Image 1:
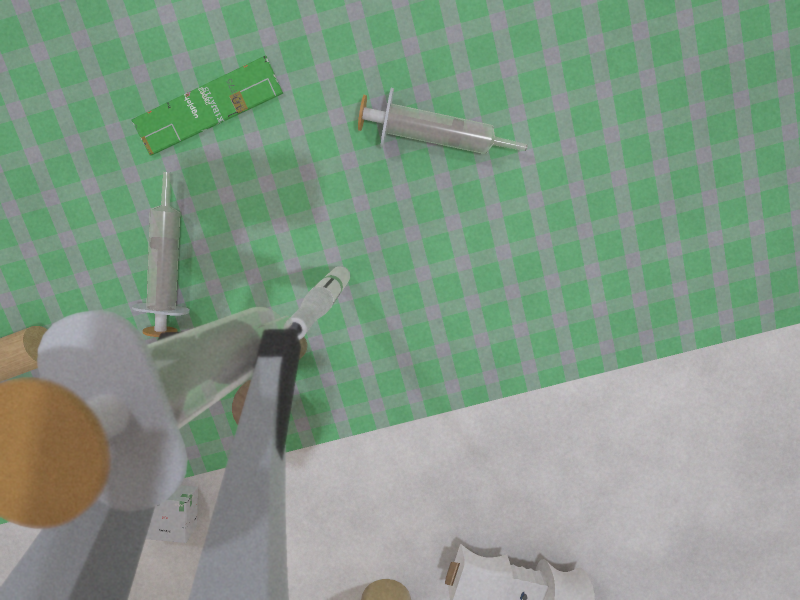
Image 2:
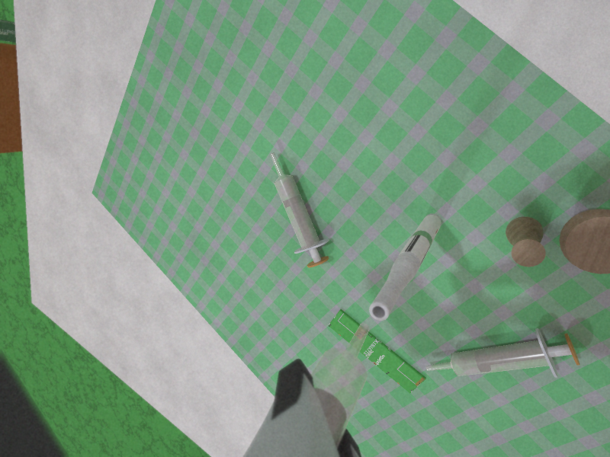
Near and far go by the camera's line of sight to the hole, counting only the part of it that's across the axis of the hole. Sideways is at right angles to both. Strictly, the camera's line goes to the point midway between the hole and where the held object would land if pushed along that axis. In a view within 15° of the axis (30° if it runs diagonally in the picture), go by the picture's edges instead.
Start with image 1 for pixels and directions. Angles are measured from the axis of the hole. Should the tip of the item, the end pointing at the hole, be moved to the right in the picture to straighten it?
No
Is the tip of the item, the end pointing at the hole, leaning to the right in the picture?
Yes
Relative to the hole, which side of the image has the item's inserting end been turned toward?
Right
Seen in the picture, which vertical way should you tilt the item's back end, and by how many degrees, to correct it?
Down, 4°
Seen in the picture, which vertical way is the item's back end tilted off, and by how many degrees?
Up, 4°
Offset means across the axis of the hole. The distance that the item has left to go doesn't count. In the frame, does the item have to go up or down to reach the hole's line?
It has to go down in the frame.
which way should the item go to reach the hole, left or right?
right
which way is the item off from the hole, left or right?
left
